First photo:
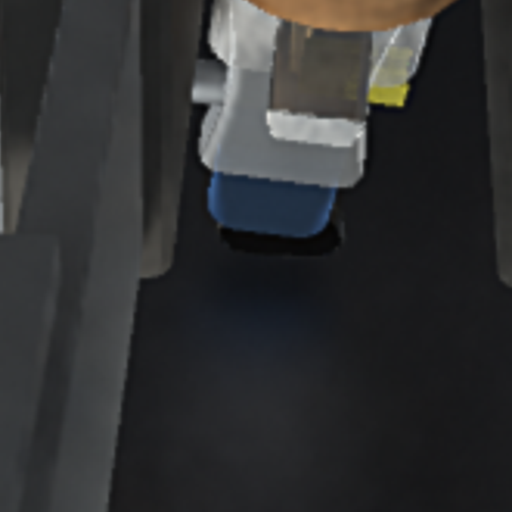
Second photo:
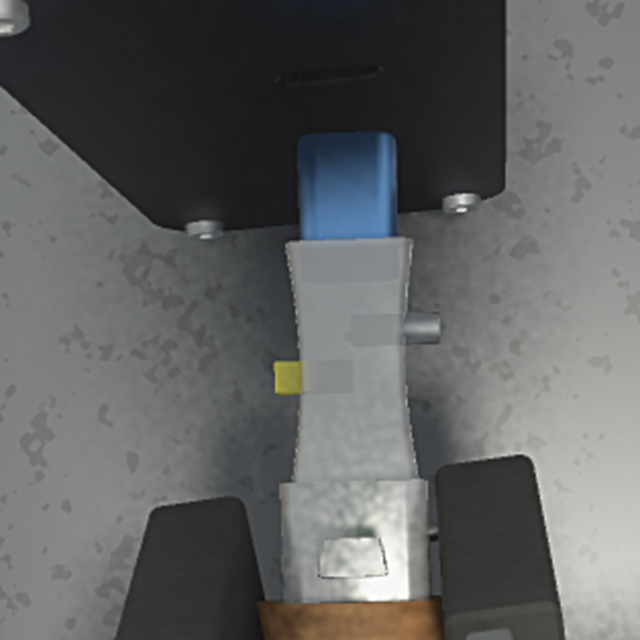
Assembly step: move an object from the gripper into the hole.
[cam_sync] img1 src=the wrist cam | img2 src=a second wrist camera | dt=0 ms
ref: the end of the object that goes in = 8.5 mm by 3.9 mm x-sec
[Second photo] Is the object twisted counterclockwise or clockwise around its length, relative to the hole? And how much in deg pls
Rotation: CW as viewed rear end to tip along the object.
3° clockwise
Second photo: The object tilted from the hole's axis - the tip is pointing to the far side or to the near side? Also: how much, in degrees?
0°
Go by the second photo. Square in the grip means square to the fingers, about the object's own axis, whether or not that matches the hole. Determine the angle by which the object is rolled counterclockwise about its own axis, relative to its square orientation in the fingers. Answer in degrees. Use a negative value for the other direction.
-3
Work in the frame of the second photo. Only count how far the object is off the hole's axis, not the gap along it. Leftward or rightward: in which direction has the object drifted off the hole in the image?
Rightward
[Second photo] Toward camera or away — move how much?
1.8 mm away from the camera.
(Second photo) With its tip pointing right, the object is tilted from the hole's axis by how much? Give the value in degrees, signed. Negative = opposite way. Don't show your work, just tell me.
3
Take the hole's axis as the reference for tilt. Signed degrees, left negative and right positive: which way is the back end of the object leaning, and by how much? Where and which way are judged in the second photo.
-3°
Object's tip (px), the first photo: (268, 208)
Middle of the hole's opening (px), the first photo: (281, 225)
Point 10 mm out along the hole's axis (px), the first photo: (288, 160)
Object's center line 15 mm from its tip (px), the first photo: (292, 106)
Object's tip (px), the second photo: (346, 137)
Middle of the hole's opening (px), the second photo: (329, 75)
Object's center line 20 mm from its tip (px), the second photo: (352, 368)
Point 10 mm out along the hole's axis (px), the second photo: (339, 189)
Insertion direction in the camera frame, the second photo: [-0.09, -1.00, 0.00]
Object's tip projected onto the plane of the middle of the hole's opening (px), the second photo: (340, 68)
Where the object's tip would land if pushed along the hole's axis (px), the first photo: (264, 246)
